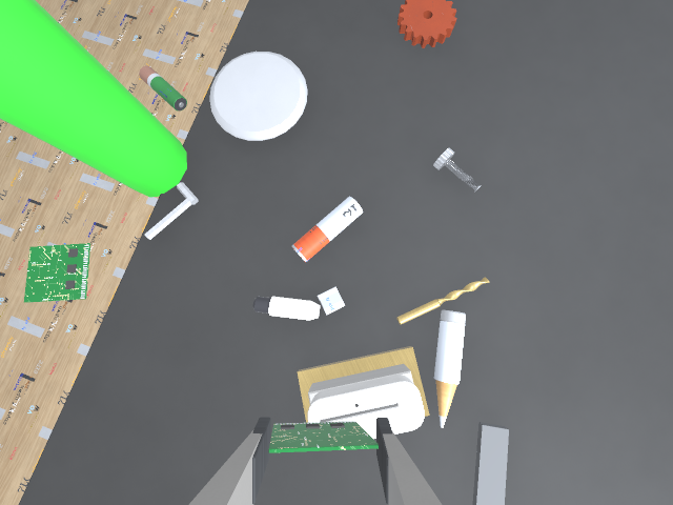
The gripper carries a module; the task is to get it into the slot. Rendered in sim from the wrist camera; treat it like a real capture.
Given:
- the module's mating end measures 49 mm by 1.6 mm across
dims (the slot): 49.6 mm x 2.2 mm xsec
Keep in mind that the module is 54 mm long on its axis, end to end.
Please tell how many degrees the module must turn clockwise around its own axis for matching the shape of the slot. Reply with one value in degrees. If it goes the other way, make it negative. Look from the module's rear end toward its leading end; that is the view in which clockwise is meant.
-12

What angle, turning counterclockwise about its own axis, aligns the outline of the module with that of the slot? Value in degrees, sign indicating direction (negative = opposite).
+12

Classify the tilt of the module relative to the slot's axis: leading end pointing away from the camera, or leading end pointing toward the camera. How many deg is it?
8° away

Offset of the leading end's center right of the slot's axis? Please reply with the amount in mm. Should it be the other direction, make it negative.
-25

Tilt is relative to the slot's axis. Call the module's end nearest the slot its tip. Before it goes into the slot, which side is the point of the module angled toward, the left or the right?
It's angled toward the left.

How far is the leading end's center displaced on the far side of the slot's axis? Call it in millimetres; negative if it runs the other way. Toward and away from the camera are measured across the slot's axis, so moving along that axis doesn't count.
+7
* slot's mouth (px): (358, 413)
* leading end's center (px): (315, 423)
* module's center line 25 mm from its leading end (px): (319, 433)
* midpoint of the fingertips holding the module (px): (323, 436)
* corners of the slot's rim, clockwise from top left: (318, 419), (397, 402), (397, 406), (319, 423)
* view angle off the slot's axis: 16°
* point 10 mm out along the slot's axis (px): (358, 418)
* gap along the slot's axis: 6 mm
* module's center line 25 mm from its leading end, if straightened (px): (310, 440)
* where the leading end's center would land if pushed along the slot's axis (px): (316, 420)
